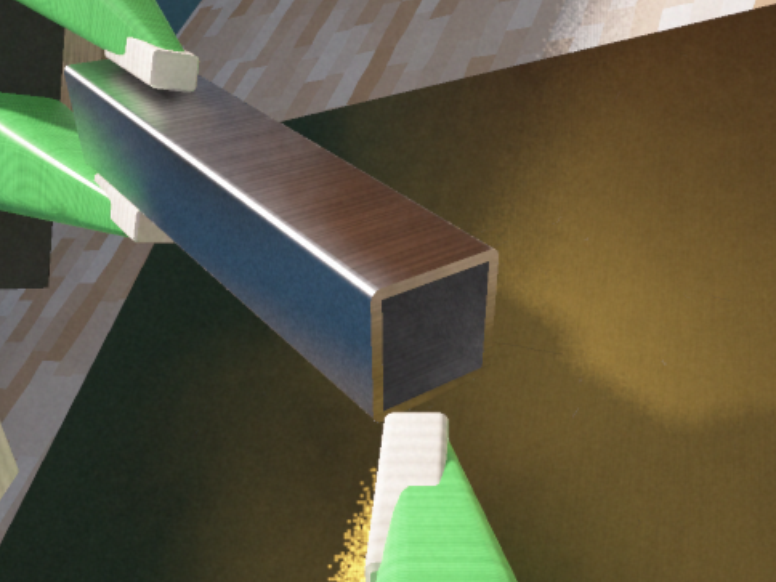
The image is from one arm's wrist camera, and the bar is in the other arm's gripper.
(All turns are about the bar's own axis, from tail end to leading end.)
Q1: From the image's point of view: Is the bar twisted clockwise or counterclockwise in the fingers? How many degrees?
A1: Counterclockwise, 16°
